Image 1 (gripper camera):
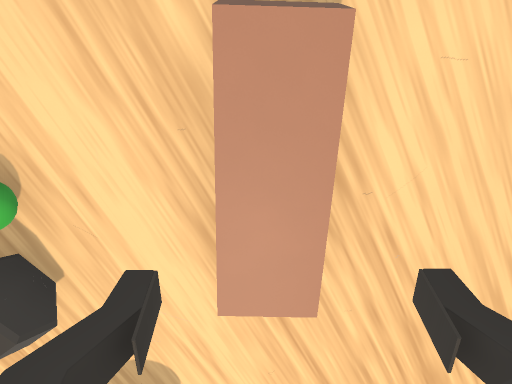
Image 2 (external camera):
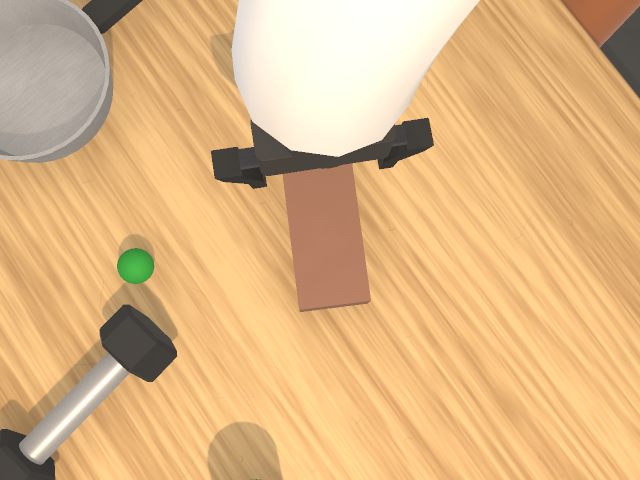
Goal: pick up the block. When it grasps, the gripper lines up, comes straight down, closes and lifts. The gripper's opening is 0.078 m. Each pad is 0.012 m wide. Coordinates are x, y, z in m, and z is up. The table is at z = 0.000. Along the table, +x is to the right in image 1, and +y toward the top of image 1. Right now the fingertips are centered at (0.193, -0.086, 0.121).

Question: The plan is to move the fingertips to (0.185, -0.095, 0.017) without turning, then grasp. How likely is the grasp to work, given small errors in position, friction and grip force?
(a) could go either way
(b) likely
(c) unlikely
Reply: b

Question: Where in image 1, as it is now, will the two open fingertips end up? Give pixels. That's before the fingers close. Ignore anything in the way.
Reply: (184, 172) and (330, 171)

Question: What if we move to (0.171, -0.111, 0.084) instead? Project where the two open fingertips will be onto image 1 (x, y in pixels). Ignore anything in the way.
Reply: (130, 275) and (321, 274)

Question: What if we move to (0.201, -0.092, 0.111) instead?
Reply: (190, 280) and (426, 279)
